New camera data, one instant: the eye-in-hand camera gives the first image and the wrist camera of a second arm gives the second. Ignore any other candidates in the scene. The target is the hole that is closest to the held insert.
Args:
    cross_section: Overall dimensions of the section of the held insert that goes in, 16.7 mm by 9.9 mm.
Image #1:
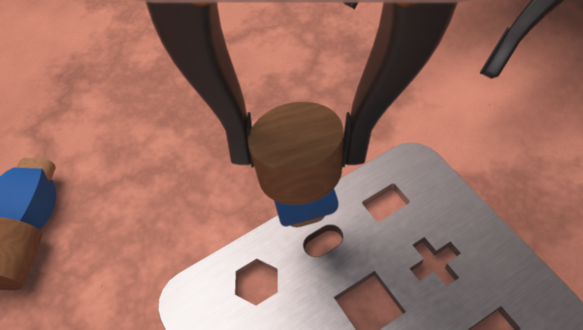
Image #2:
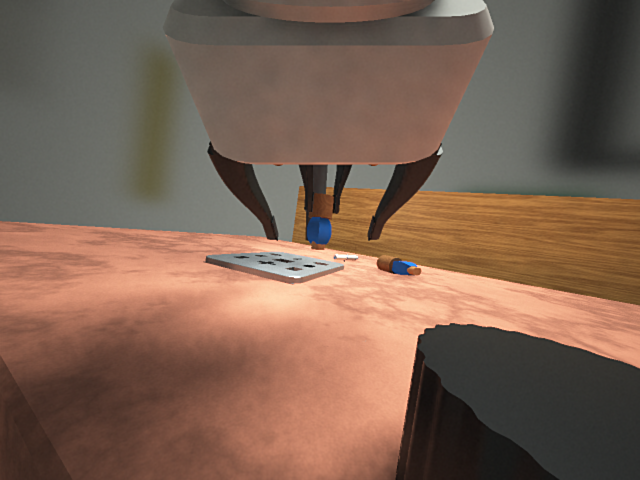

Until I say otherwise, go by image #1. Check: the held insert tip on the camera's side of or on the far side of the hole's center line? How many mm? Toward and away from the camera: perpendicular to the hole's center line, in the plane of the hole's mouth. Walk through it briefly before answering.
Image #1: leading end at (305, 213), hole at (323, 240)
Image #2: leading end at (317, 249), hole at (309, 266)
Let g be the gap along the axis, d the offset away from image #1's camera, and s the offset to the right in image #1
s ≈ -5.7 mm
In image #1 it looks 10.7 mm out along the axis: 0.42 g + 0.91 d + 0.03 s = 10.7
In image #2 it looks 18.4 mm out along the axis: 0.99 g - 0.12 d - 0.1 s = 18.4
Solving: g = 18.4 mm, d = 3.4 mm
Answer: far side, 3.4 mm

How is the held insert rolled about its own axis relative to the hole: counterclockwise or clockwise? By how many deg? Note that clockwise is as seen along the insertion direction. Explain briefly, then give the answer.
Across its leading end, its midline runs from (285, 219) to (324, 208)
Matched to the hole, that would run from (288, 224) to (322, 203)
So it's rolled about 17° clockwise
Answer: clockwise, 17 deg

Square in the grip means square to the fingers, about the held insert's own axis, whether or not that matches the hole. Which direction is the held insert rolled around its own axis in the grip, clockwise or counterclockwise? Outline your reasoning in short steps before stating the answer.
Across its leading end, its midline runs from (285, 219) to (324, 208)
Square in the fingers, that would run from (285, 214) to (325, 213)
So it's rolled about 15° counterclockwise
Answer: counterclockwise

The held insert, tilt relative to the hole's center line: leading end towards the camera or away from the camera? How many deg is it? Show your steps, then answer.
If it were straight, the held insert would be seen about 28° from end-on
It's seen about 24° from end-on
Its upper end leans 28 - 24 = 4° towards the camera, so its leading end points away from the camera
Answer: away, 4 deg
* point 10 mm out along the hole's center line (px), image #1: (322, 229)
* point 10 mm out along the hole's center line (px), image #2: (310, 256)
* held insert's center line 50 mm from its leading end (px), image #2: (321, 202)
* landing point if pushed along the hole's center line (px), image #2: (315, 266)
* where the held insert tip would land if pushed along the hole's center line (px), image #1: (308, 234)

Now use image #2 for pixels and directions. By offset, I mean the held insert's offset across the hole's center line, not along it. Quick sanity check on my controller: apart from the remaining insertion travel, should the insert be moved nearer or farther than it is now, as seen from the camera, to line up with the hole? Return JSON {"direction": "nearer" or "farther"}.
{"direction": "nearer"}

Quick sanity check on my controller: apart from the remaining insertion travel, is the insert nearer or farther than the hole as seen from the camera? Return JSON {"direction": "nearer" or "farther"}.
{"direction": "farther"}

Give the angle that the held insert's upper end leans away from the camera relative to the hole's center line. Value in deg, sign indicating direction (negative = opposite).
3
